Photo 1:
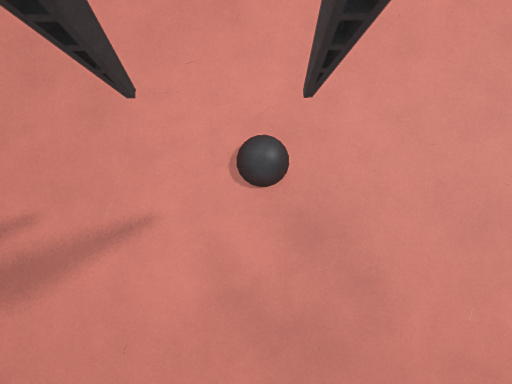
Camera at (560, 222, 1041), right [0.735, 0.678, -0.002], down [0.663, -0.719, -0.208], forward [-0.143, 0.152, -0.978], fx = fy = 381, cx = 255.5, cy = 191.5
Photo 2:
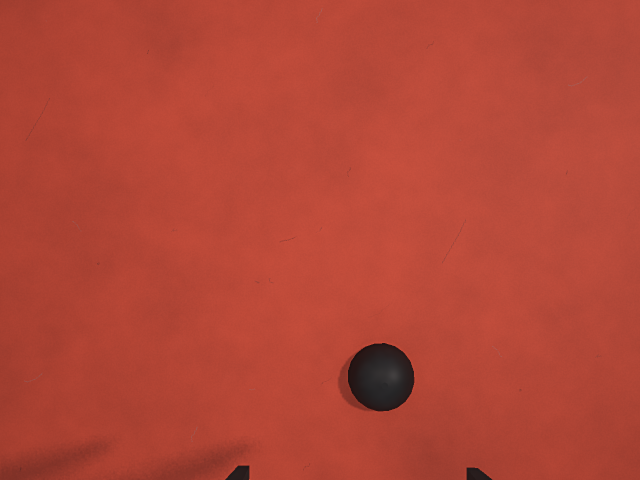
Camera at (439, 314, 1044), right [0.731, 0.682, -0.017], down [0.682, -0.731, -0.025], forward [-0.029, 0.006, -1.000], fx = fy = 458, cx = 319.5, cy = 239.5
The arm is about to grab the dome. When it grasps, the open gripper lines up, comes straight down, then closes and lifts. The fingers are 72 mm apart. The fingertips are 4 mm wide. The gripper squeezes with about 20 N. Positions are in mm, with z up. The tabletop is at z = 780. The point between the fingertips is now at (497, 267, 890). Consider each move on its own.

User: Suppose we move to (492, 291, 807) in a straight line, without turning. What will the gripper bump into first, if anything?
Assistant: Nothing

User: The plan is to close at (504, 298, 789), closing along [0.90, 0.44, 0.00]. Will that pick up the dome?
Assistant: No.
